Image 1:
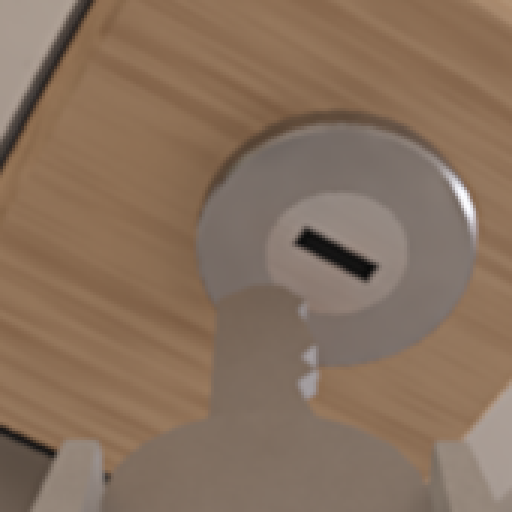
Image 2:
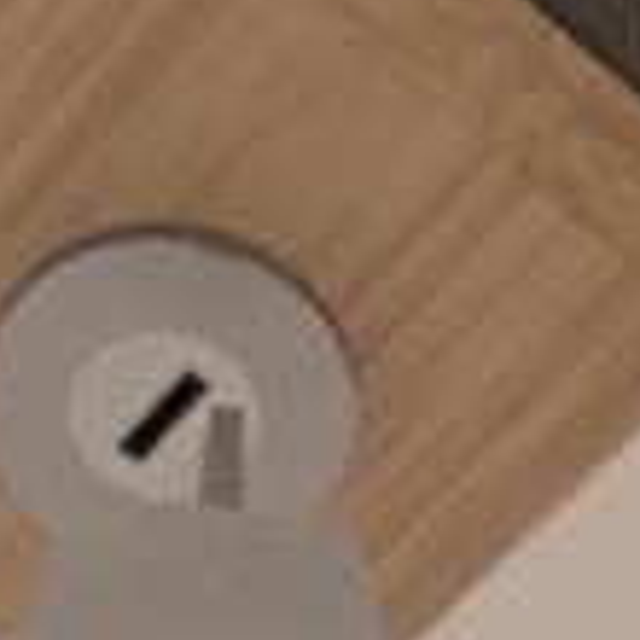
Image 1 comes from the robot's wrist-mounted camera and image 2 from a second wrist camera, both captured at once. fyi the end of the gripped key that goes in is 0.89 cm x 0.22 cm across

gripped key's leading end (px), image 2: [219, 440]
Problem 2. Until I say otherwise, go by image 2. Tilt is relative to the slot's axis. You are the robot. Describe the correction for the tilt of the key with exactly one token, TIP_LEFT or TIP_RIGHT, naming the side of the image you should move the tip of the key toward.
TIP_RIGHT
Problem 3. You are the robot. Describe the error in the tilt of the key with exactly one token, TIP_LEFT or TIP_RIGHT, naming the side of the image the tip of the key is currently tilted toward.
TIP_LEFT
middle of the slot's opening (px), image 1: [336, 254]
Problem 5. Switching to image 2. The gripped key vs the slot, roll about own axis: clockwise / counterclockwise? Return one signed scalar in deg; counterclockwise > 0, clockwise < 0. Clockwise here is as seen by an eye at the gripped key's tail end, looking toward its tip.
31
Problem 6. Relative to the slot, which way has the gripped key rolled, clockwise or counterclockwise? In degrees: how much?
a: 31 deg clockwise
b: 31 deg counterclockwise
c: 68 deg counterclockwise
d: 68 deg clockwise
b
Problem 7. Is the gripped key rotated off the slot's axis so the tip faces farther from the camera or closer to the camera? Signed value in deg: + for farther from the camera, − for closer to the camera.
0
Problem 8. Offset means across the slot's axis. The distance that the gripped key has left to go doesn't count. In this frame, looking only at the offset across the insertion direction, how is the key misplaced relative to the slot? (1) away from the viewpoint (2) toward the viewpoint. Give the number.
2
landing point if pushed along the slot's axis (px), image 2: [236, 343]
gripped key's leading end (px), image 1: [266, 295]
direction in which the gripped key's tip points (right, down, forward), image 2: [0.01, -0.65, 0.76]
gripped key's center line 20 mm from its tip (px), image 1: [266, 413]
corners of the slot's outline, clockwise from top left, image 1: [305, 224], [381, 265], [367, 283], [291, 243]
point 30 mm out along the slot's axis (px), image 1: [351, 431]
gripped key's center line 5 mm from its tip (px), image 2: [218, 476]
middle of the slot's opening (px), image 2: [163, 416]
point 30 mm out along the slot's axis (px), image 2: [116, 624]
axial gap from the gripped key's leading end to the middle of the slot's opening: 15.7 mm
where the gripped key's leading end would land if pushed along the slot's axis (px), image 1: [267, 214]
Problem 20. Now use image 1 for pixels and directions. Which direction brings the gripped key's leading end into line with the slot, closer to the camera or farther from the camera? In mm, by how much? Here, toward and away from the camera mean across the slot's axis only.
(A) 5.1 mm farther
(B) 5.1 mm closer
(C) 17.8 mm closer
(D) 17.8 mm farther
A
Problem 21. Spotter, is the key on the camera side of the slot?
Yes
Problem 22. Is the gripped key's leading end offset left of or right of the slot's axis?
left
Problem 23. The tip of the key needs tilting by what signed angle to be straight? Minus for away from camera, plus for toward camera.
+4°
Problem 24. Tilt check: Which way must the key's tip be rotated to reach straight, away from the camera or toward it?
The tip must be rotated 4° toward the camera.
